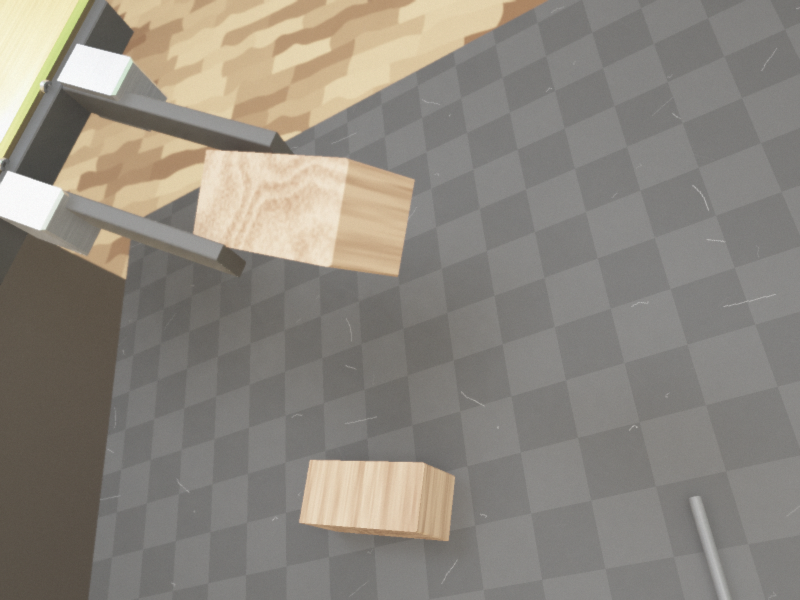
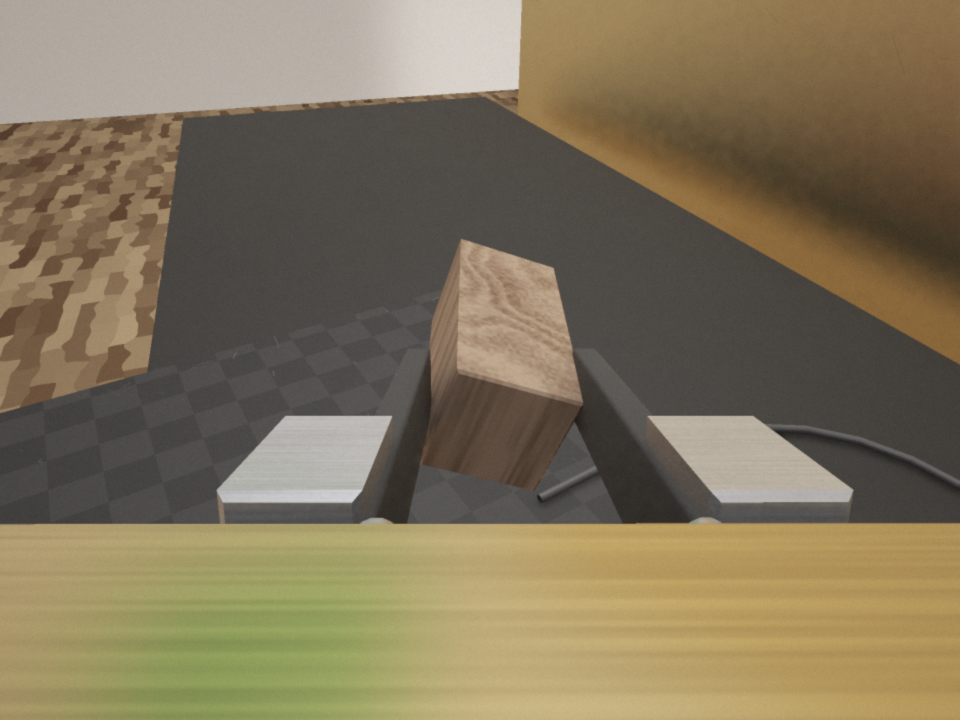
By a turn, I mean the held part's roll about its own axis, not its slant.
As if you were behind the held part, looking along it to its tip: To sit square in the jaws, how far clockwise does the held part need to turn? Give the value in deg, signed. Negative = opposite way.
-19
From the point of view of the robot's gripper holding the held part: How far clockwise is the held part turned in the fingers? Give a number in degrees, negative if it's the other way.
+19
